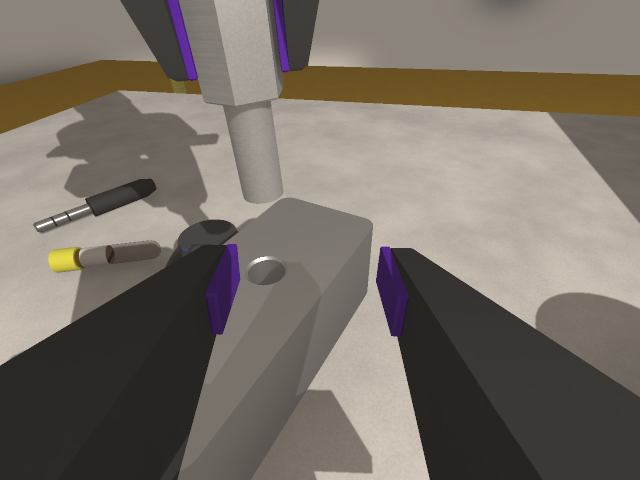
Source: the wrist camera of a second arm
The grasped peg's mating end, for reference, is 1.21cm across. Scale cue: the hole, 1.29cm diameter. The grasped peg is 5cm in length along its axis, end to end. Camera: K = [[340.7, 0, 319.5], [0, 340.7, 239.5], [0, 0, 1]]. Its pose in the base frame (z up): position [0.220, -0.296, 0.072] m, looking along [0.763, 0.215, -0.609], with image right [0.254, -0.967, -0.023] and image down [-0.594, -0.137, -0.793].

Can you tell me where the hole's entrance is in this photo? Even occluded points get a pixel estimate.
(266, 270)

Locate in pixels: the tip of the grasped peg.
(263, 193)

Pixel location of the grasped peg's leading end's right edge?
(283, 190)

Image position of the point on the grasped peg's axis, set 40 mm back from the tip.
(235, 40)

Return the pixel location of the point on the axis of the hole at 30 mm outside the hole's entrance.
(254, 194)

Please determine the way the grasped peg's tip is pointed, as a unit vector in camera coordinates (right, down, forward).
[0.06, 0.80, 0.60]

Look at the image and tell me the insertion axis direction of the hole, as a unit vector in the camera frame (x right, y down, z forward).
[0.02, 0.79, 0.61]

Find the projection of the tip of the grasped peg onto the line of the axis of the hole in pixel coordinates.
(254, 197)

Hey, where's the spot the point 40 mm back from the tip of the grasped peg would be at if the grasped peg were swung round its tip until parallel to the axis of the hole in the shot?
(241, 40)

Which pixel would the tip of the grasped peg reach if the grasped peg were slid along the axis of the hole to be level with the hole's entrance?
(273, 265)

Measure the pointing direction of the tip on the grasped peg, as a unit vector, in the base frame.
[0.00, -0.04, -1.00]

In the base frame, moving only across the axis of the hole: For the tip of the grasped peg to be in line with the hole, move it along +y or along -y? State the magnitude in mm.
+y, 2 mm

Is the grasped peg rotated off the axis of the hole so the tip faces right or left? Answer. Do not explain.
right

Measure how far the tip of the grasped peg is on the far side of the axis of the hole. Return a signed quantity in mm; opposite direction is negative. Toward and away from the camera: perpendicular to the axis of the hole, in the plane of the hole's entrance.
+2

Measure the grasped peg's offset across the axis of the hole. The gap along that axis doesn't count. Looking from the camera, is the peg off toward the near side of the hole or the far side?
Far side

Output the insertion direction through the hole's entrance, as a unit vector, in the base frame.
[0.00, 0.00, -1.00]
